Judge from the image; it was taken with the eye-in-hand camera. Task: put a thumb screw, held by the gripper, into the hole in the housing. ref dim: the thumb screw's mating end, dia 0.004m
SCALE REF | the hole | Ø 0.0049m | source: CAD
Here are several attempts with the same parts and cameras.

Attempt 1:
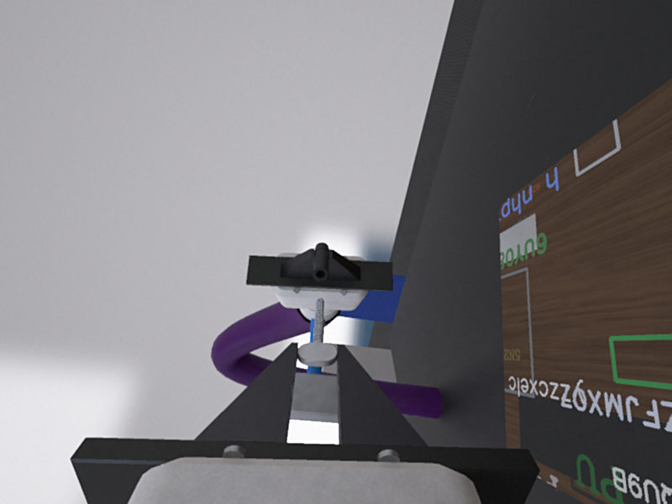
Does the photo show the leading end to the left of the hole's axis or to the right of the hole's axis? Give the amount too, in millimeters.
0.3 mm right
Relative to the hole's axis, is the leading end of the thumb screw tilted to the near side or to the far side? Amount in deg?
2 degrees to the far side
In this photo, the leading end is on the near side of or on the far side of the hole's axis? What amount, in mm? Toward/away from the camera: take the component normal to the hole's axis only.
0.1 mm to the far side
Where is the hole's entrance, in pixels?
(320, 274)

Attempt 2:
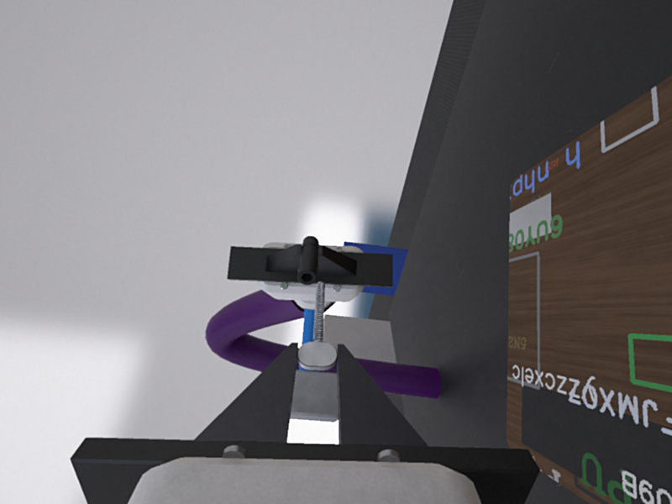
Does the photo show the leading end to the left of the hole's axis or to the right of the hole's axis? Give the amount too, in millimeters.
6.4 mm right
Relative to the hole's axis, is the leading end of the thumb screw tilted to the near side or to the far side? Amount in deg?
10 degrees to the near side
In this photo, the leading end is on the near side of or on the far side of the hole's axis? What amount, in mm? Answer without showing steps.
1.7 mm to the far side
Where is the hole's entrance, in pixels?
(307, 277)

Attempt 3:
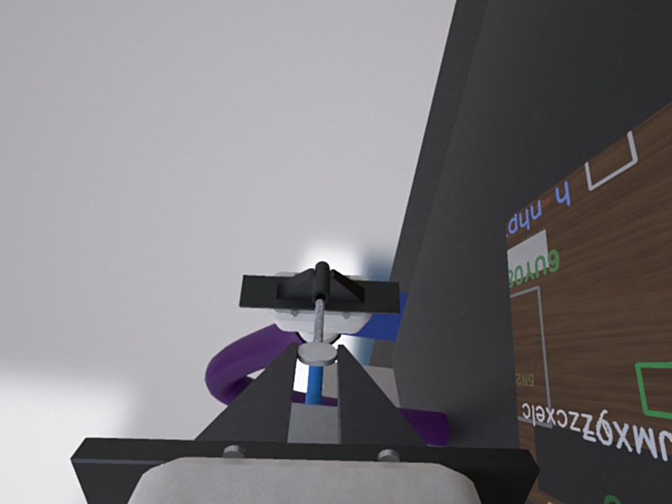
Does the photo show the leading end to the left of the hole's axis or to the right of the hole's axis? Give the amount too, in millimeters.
0.2 mm left
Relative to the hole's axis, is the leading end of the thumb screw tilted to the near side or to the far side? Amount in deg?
1 degree to the far side
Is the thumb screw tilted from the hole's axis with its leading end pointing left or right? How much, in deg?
0 degrees
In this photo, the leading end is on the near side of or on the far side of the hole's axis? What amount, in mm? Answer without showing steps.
1.2 mm to the far side
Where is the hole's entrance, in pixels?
(320, 297)

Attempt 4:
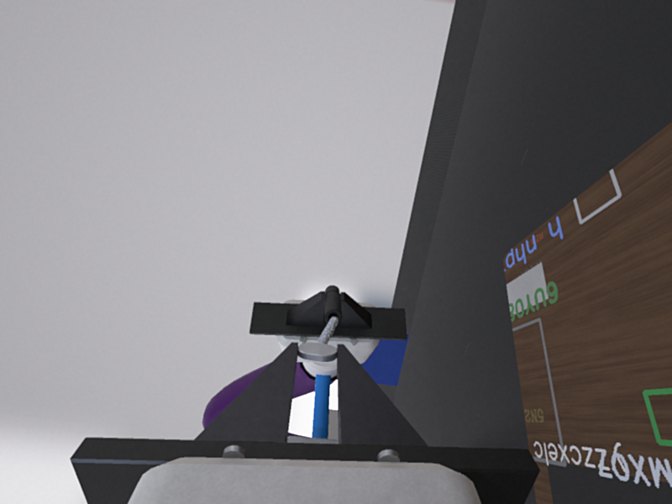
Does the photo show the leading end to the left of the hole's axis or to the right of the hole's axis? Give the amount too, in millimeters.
0.4 mm right
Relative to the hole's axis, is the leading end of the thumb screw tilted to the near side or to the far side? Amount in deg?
10 degrees to the far side
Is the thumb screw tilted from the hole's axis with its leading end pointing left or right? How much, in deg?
11 degrees right
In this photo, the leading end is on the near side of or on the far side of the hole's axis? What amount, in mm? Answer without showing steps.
1.8 mm to the near side
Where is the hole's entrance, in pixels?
(333, 317)

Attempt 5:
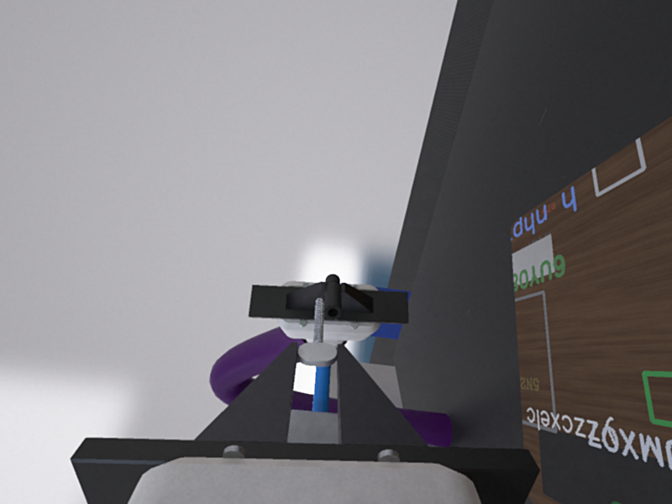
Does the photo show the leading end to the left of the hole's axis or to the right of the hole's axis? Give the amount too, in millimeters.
6.3 mm left
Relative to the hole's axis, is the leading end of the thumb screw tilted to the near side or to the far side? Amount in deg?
0 degrees
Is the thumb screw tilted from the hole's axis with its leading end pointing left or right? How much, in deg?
0 degrees
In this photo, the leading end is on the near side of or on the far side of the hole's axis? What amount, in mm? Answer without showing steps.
6.5 mm to the near side
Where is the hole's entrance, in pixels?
(333, 313)

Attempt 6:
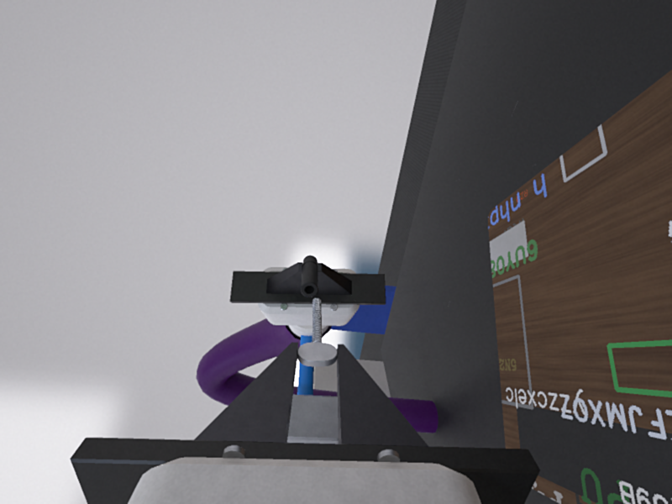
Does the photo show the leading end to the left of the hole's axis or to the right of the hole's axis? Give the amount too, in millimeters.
3.6 mm right
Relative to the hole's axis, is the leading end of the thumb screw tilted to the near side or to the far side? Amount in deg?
0 degrees
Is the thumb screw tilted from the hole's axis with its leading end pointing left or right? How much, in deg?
0 degrees
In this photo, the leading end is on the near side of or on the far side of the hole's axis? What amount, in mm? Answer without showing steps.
0.3 mm to the near side
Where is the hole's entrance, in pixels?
(309, 289)
